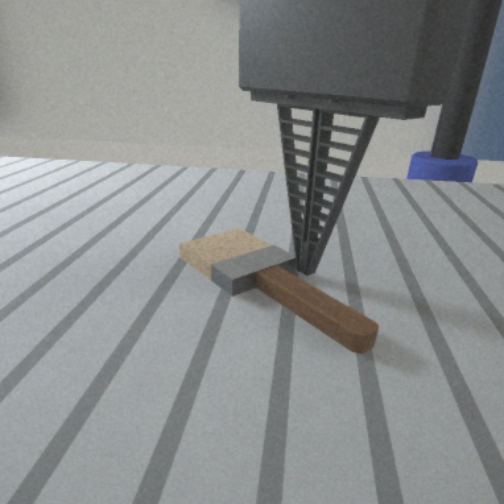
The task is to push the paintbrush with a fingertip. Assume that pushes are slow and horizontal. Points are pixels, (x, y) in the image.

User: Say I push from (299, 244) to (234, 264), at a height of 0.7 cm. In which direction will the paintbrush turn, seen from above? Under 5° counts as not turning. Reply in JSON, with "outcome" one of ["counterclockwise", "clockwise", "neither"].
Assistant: {"outcome": "counterclockwise"}
